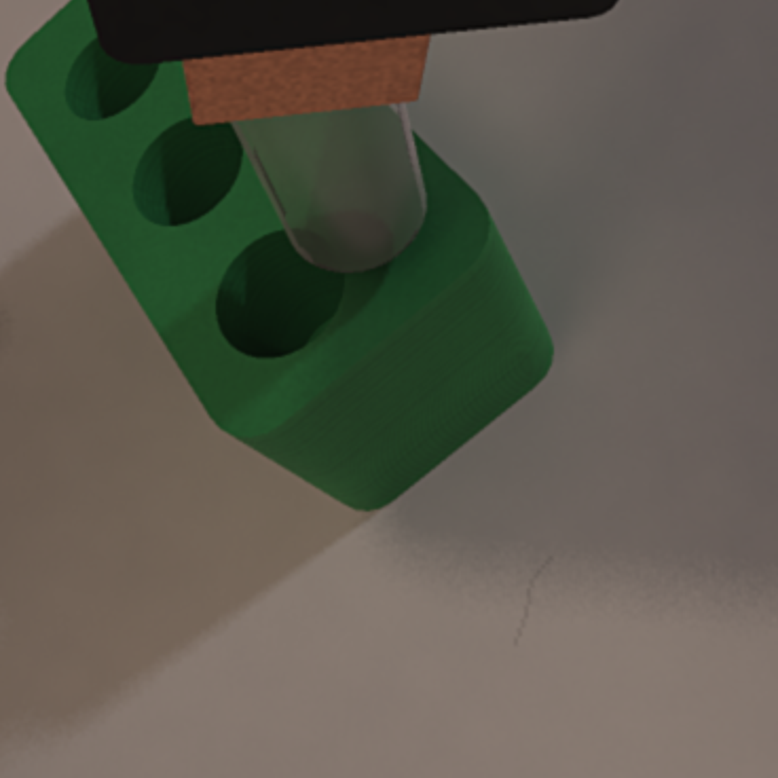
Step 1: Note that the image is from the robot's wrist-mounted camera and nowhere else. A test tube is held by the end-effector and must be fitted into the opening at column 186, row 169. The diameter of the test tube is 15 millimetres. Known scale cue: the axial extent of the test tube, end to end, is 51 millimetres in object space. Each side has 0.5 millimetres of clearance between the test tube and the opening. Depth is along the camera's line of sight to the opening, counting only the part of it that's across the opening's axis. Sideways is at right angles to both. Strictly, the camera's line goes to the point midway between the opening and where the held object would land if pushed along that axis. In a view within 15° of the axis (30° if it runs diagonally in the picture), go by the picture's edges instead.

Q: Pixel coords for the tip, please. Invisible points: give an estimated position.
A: [356, 214]
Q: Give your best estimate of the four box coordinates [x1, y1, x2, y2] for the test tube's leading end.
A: [295, 160, 420, 270]
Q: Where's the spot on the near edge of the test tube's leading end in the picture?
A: [394, 255]
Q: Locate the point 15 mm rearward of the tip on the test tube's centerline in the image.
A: [325, 127]
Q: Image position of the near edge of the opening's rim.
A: [216, 206]
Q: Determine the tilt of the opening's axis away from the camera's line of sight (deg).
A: 46°
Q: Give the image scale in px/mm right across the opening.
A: 8.0
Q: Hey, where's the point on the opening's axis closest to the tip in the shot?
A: [168, 151]
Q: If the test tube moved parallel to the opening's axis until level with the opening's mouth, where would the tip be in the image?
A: [370, 232]
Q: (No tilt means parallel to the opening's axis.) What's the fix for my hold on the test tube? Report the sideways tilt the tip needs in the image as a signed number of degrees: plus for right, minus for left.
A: 9°
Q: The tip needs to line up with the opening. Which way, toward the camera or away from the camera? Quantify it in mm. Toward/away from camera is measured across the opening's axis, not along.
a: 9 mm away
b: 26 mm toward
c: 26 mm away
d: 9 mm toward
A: c
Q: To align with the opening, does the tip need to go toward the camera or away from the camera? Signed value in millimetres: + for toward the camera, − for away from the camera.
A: -26
